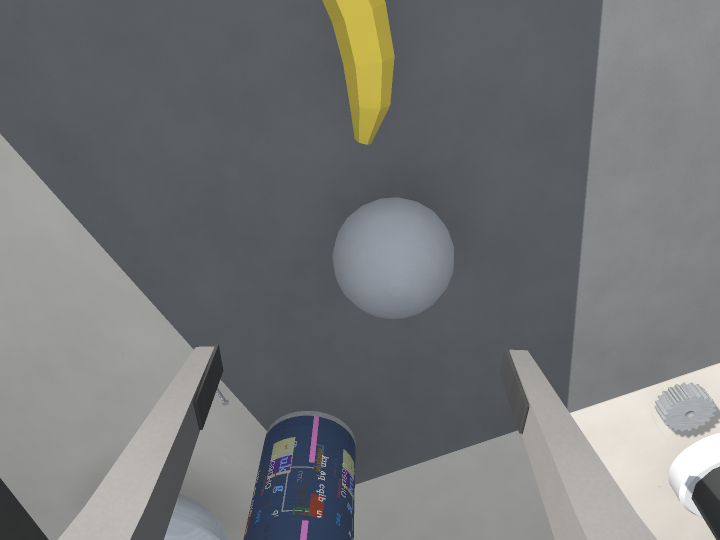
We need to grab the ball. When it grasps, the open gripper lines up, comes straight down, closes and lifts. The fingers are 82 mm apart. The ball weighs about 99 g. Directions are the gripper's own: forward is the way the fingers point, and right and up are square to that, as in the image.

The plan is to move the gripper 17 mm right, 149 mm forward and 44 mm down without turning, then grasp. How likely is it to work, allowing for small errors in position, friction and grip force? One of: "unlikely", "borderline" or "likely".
likely
